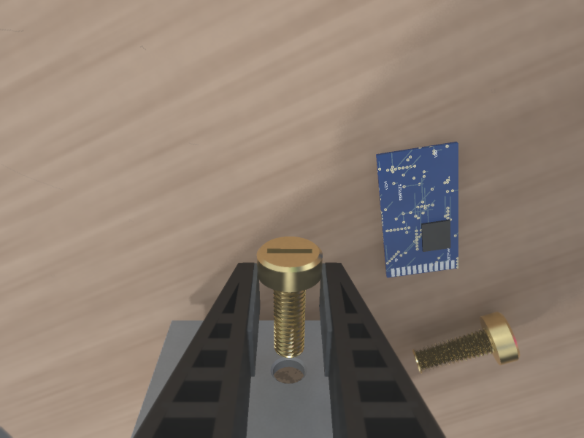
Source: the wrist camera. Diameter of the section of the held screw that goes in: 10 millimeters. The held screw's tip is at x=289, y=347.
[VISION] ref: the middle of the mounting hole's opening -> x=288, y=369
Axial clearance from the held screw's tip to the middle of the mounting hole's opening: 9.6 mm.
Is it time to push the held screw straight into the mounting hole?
Yes. It's lined up and straight, so slide it straight in.
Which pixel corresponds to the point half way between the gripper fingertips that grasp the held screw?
x=289, y=284
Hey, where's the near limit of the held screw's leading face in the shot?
x=289, y=358
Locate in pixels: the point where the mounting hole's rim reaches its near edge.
x=288, y=381
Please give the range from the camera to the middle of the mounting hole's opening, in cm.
16.1 cm
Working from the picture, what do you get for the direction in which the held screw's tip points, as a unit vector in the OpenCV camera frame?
[0.00, 0.89, 0.46]
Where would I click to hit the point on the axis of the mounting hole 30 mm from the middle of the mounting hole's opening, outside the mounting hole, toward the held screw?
x=288, y=296
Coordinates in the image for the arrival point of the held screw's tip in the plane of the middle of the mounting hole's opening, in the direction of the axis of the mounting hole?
x=289, y=369
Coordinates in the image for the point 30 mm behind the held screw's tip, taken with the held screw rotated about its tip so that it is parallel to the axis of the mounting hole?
x=289, y=269
